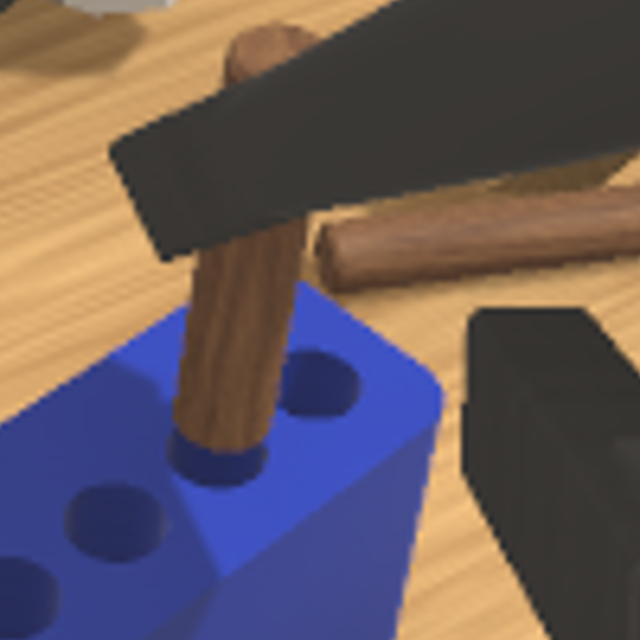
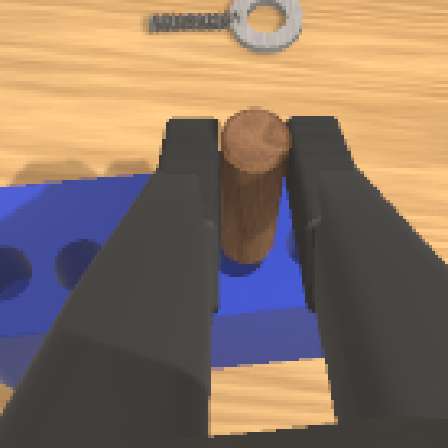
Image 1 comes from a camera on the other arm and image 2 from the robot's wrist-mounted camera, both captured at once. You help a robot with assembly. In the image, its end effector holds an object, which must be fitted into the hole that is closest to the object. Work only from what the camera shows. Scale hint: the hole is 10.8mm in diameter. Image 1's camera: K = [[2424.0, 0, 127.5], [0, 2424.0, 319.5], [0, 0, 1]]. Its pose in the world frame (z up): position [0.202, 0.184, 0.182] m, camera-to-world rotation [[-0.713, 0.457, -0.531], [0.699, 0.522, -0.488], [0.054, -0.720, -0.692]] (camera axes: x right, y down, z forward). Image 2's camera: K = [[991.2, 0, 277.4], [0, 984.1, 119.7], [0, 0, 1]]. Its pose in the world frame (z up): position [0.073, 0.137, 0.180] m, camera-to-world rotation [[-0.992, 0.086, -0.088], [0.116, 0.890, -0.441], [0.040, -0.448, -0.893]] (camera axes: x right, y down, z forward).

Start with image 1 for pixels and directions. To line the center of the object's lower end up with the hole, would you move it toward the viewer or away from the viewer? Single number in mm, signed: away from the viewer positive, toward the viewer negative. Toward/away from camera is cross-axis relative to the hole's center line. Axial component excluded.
-2.3

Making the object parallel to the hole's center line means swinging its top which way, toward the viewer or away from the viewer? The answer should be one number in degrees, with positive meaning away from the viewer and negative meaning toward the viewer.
1
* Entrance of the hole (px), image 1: (216, 451)
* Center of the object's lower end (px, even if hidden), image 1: (221, 419)
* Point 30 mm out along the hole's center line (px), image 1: (241, 239)
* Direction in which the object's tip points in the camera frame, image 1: [-0.09, 0.71, 0.70]
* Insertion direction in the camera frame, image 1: [-0.05, 0.72, 0.69]
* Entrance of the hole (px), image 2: (237, 250)
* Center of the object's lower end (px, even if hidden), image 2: (246, 238)
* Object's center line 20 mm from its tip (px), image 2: (249, 204)
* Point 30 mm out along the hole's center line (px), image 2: (238, 191)
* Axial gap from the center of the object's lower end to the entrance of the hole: 2.4 mm
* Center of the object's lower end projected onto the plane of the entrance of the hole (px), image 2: (246, 242)
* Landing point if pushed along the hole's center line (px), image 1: (219, 435)
